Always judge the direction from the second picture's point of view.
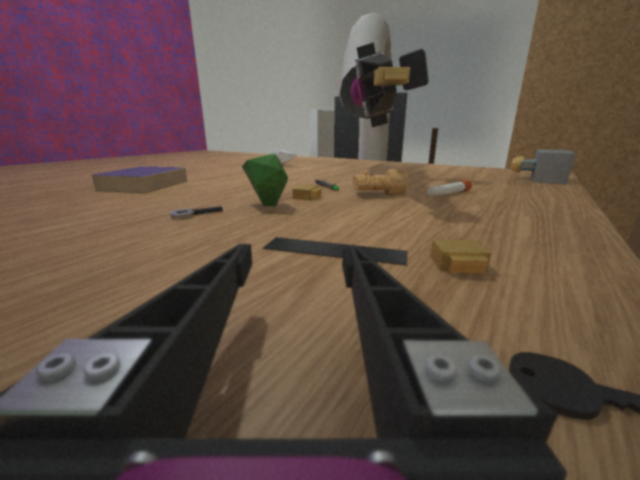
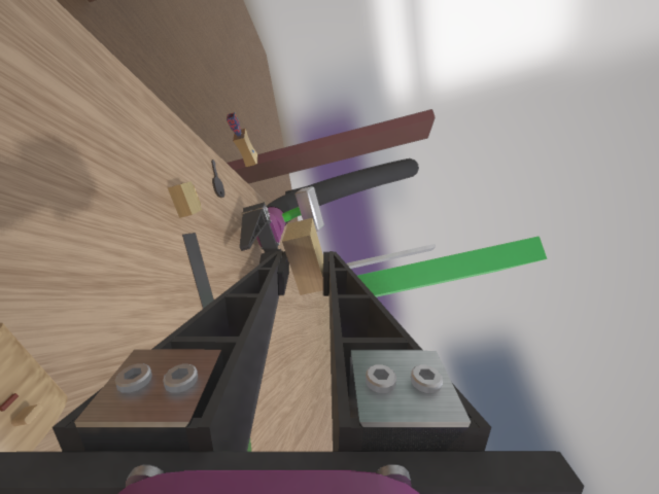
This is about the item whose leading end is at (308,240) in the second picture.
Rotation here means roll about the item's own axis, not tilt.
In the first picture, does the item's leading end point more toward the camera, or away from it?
toward
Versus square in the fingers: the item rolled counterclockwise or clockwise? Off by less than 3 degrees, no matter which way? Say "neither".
counterclockwise
